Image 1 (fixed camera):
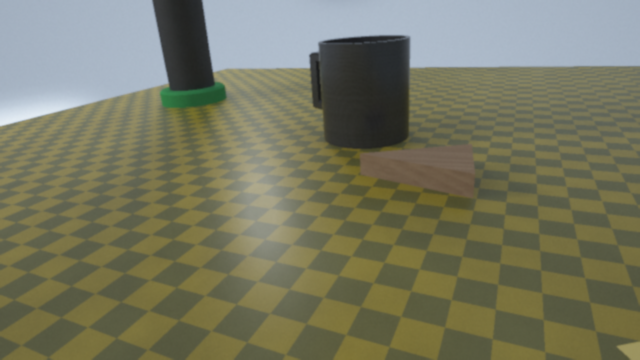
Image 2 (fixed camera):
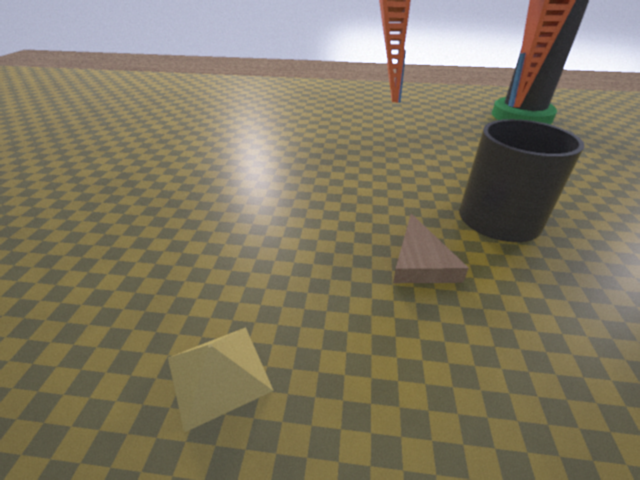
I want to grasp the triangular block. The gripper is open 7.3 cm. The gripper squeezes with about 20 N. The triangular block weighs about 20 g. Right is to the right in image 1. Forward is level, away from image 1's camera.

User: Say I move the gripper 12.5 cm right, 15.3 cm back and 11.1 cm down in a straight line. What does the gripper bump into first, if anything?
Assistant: Nothing
